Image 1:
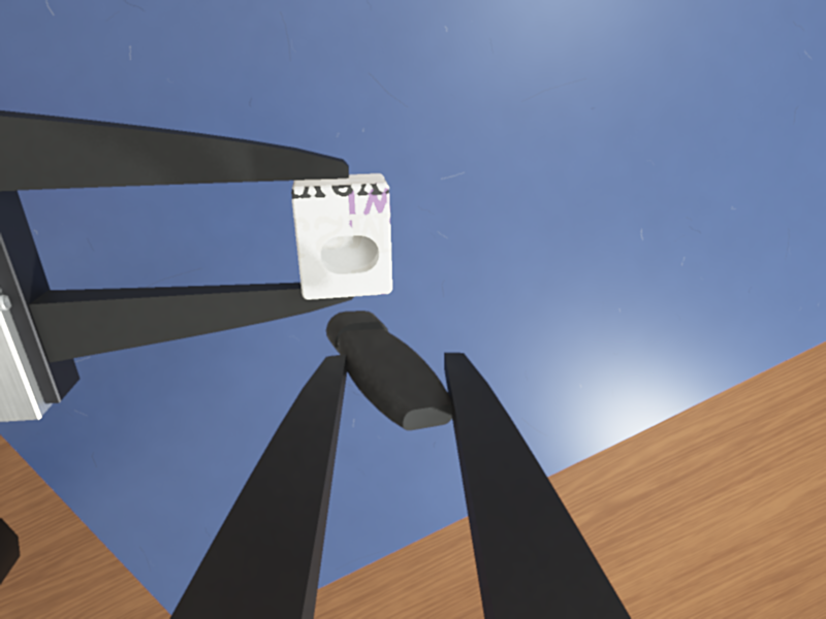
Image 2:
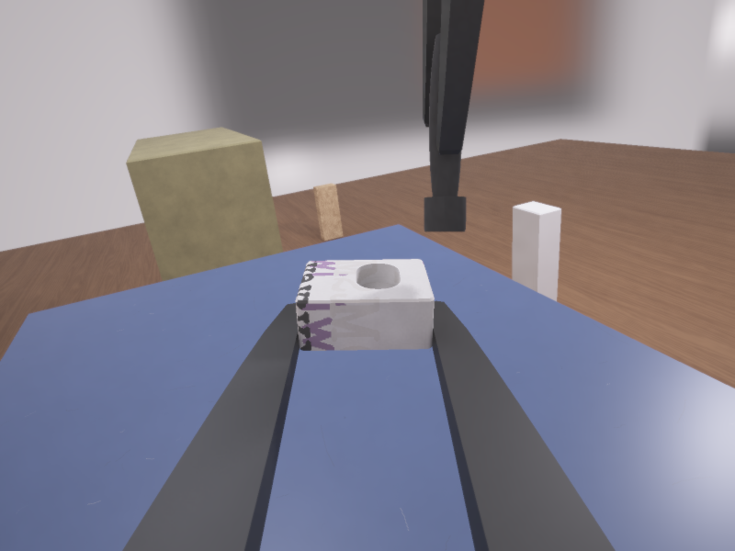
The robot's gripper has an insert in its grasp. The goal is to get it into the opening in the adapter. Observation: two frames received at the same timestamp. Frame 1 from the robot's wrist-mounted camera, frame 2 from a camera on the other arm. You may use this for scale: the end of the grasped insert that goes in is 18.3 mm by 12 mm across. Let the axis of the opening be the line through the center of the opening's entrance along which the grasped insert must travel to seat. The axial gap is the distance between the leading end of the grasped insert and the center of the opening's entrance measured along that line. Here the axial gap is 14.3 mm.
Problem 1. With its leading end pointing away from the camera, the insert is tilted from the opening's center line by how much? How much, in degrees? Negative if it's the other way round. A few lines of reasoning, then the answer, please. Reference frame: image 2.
If it were straight, the insert would be seen about 72° from end-on
It's seen about 90° from end-on
Its tail end leans 90 - 72 = 18° away from the camera, so its leading end points towards the camera
So: -18
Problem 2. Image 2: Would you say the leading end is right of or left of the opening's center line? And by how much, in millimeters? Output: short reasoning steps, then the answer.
Leading end at (444, 231), opening at (377, 275)
Gap along the axis ≈ 14.3 mm
Pushed straight in, it lands at (442, 276)
Its miss has a component of 64.4 px right
Scale that way ≈ 3.26 px/mm
Offset = 64.4 / 3.26 = 19.8 mm
So: Right, 19.8 mm
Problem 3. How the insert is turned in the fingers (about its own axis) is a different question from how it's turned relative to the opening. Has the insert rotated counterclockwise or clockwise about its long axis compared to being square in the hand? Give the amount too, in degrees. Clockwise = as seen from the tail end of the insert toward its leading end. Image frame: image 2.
Clockwise, 10 deg
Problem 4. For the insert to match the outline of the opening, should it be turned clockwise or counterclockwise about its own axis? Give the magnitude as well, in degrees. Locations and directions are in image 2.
Counterclockwise, 10 deg
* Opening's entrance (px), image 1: (350, 255)
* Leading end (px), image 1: (351, 326)
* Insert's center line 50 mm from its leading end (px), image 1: (422, 409)
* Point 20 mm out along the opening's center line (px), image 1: (353, 277)
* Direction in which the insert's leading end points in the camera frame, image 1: [-0.45, -0.39, 0.80]
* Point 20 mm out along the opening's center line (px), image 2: (377, 212)
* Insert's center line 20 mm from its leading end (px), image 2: (445, 162)
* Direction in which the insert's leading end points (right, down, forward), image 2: [0.01, 1.00, 0.09]
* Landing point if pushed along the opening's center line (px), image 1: (349, 308)
